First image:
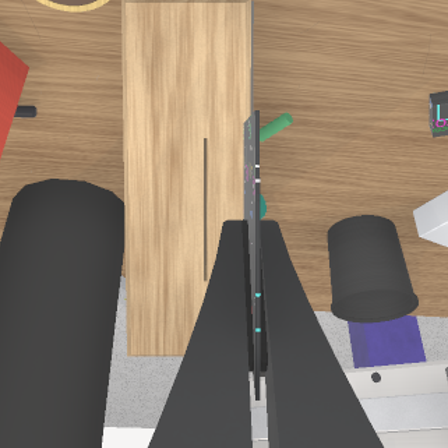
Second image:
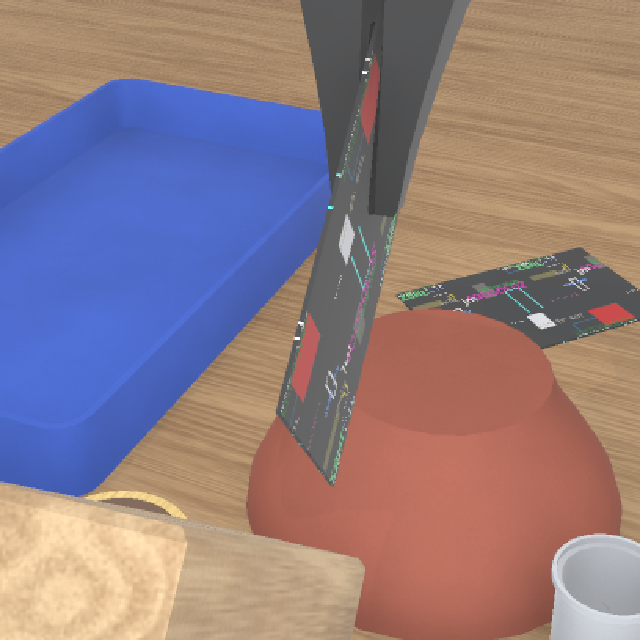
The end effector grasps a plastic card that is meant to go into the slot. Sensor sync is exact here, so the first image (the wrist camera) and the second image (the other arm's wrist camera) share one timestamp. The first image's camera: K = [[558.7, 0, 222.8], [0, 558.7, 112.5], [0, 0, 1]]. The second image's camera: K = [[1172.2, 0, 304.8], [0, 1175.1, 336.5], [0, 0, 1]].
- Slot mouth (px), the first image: (205, 210)
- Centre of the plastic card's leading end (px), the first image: (244, 202)
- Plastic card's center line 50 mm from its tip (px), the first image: (250, 224)
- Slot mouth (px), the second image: (205, 526)
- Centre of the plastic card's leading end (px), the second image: (307, 454)
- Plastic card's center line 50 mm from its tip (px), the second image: (366, 215)
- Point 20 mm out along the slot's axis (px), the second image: (230, 419)
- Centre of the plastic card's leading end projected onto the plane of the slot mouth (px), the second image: (287, 545)
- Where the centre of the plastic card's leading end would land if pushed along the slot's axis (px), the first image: (243, 191)
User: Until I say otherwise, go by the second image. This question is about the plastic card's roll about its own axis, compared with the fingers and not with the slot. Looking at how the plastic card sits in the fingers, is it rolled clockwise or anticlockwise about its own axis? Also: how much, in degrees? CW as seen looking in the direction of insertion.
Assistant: 0.0°
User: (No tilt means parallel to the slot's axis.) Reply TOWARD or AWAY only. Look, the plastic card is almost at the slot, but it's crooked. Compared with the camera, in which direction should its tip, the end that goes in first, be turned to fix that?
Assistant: AWAY
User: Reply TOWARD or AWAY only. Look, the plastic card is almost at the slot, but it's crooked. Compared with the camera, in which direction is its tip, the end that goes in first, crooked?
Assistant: TOWARD
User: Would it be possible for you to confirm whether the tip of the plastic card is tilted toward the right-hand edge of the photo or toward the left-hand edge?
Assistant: It is tilted toward the left-hand edge.
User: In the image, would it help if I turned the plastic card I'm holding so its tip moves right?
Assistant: Yes
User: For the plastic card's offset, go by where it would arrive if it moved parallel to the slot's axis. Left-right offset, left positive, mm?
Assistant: -15.5 mm
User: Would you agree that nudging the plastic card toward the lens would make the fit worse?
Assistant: No
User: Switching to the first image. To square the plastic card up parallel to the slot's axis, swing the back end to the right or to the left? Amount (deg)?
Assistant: Right, 0.6°
